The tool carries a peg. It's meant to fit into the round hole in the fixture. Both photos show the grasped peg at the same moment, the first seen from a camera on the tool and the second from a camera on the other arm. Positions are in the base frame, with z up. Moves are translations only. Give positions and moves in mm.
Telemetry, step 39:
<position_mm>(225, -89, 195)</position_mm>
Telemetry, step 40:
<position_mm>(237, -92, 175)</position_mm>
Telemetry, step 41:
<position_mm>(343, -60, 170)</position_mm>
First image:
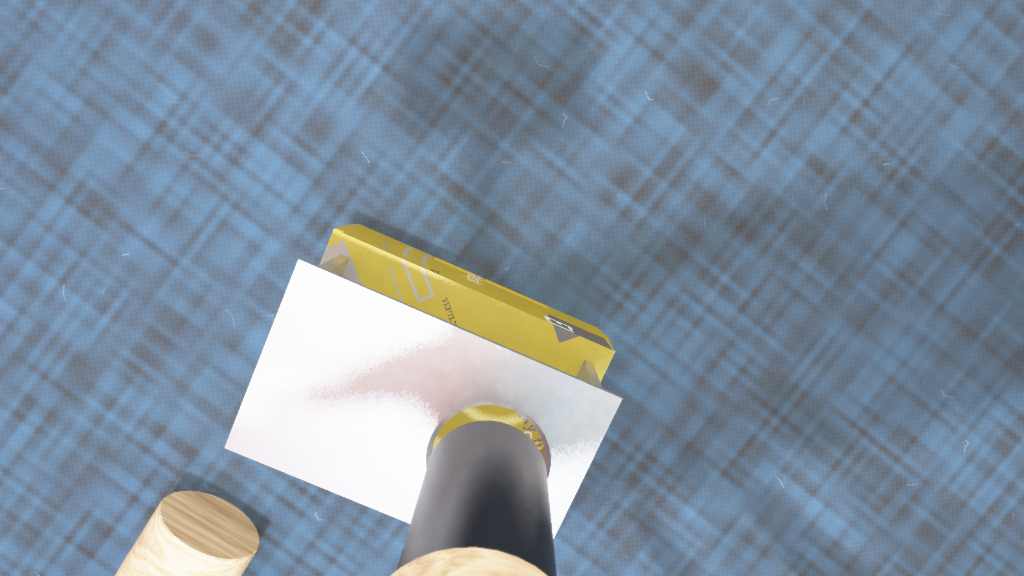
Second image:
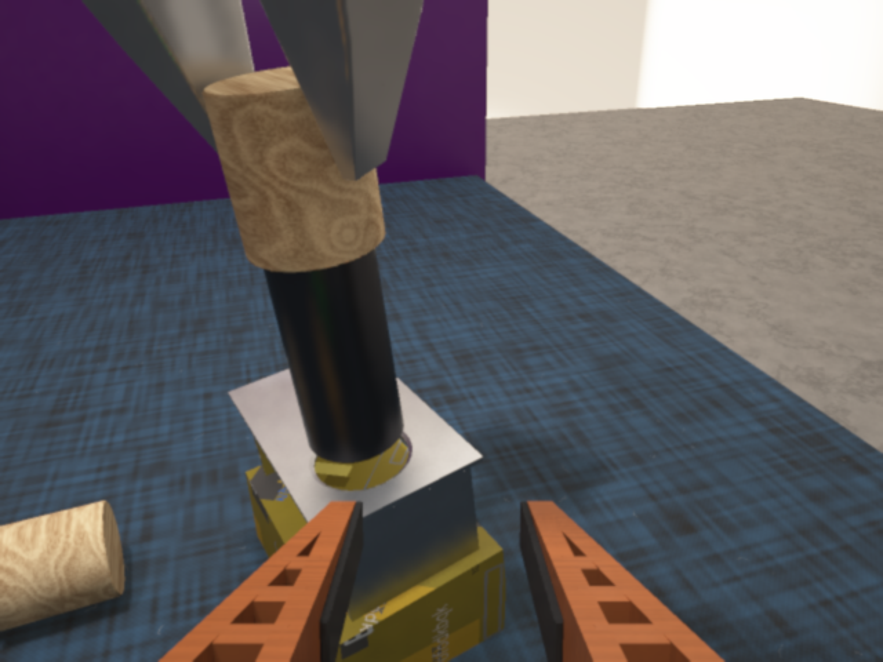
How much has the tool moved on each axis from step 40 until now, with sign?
(106, 32, -5)
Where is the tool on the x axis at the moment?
343 mm
